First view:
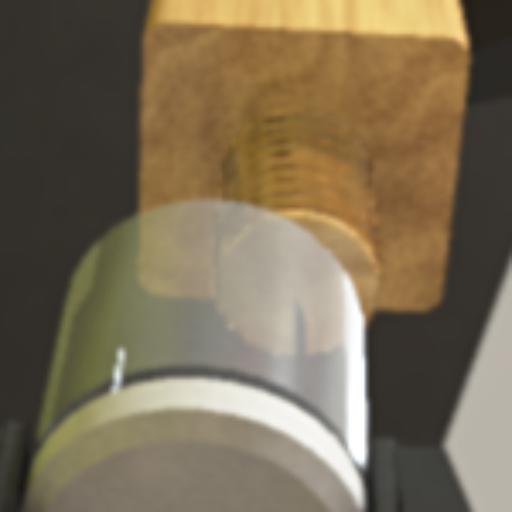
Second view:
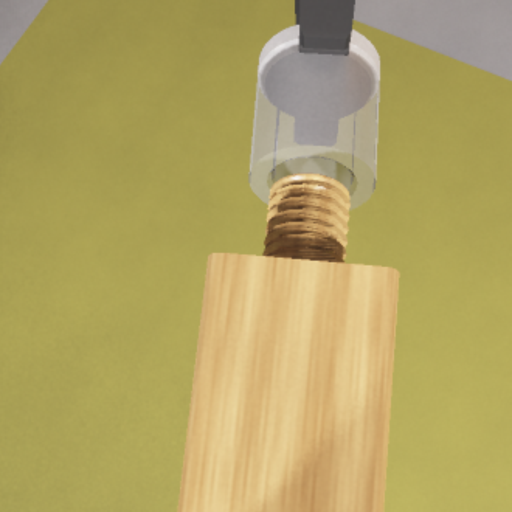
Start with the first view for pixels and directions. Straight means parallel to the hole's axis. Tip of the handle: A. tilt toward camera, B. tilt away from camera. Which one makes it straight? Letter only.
B
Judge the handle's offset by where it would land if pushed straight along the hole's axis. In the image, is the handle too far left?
No
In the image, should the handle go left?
Yes
